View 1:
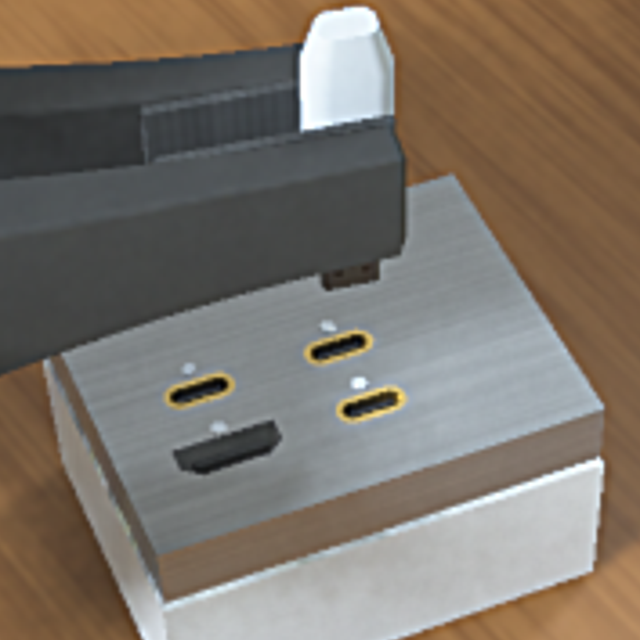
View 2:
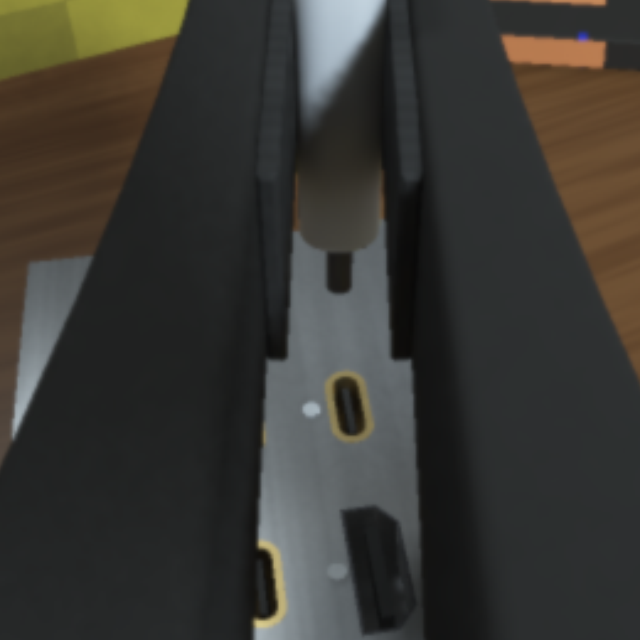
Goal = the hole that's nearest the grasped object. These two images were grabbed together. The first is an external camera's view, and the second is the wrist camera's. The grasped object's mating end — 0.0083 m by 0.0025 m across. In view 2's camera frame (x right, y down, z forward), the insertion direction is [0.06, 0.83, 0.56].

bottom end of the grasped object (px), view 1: (350, 280)
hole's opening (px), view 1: (371, 404)
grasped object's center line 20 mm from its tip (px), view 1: (348, 175)
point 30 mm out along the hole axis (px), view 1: (367, 255)
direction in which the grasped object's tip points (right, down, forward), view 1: [-0.03, 0.54, 0.84]
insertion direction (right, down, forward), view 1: [-0.02, 0.58, 0.81]
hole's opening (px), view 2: (348, 406)
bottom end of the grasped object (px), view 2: (339, 265)
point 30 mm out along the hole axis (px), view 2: (333, 218)
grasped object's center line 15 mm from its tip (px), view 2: (339, 146)
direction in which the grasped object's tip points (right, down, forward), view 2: [0.00, 0.83, 0.56]
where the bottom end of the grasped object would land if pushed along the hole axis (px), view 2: (352, 423)
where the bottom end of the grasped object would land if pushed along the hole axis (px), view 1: (354, 409)
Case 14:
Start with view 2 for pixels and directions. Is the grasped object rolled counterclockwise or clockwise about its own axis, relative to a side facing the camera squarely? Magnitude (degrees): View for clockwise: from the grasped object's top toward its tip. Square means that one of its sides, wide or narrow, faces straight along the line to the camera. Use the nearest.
0 degrees
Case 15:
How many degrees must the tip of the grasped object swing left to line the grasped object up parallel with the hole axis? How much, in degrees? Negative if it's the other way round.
-3
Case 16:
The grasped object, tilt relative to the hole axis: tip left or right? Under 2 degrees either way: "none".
left
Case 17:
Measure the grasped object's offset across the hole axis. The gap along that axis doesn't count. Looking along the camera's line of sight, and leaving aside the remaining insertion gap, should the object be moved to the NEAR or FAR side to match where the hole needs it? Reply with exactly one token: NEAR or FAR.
FAR
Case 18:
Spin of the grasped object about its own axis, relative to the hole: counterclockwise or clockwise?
clockwise
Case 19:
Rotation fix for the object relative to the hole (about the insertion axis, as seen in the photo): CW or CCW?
CCW
